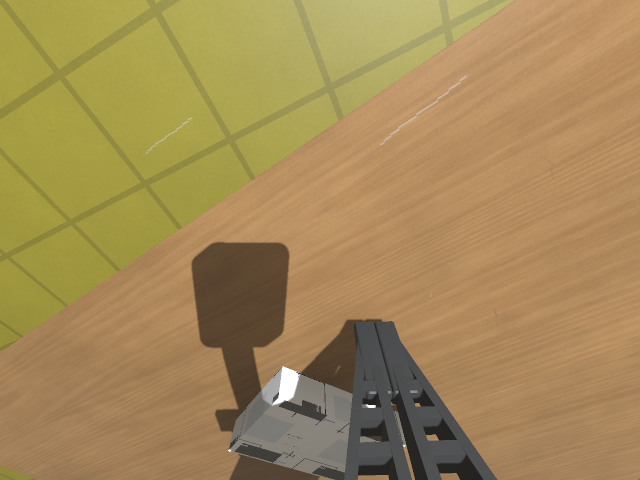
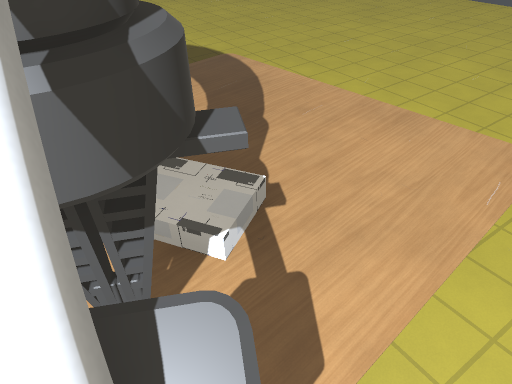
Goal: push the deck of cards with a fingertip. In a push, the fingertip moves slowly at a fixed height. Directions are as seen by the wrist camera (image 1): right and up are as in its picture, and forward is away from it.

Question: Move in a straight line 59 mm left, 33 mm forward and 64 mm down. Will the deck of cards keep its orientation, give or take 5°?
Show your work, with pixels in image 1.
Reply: The push goes from (373, 326) to (259, 418).
In image 1, it goes mostly left.
The center of mass is at (317, 430).
The push's line passes above the center of mass.
Pushing left, above the center of mass, turns it counterclockwise.
Answer: No.

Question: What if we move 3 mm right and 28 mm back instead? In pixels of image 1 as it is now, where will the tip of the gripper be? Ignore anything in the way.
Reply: (398, 355)
